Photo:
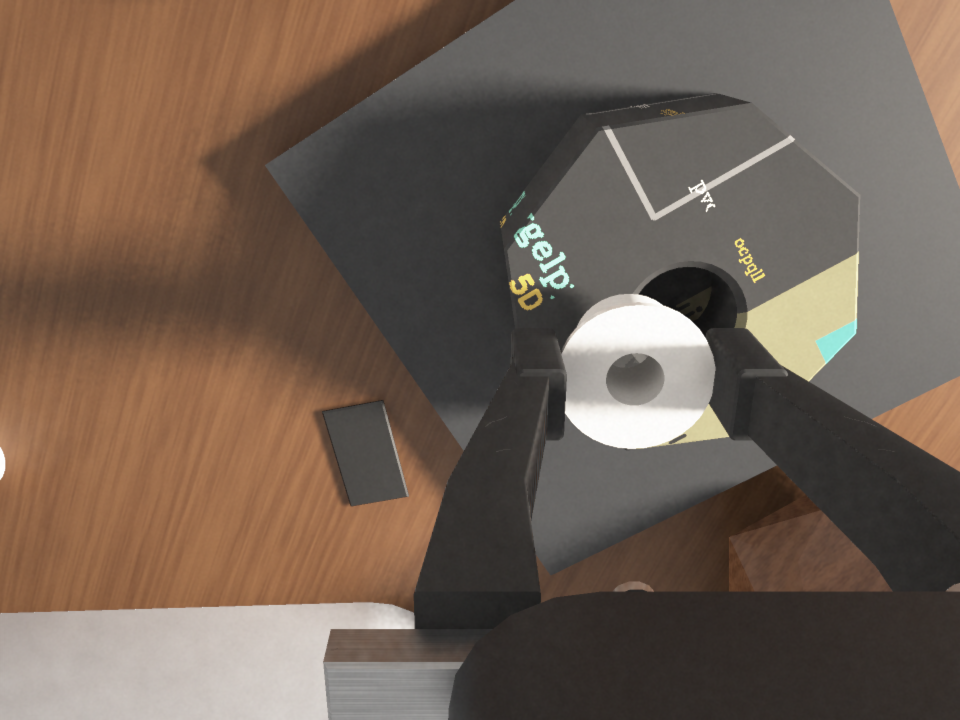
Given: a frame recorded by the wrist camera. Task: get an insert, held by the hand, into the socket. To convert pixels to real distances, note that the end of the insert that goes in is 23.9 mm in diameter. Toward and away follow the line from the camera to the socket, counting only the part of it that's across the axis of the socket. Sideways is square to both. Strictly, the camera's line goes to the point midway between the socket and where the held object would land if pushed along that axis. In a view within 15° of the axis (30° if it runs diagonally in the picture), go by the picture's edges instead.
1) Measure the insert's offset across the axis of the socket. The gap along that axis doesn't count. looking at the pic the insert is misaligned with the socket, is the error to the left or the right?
to the left
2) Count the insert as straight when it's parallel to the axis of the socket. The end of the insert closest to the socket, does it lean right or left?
It leans right.
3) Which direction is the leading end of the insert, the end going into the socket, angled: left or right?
right
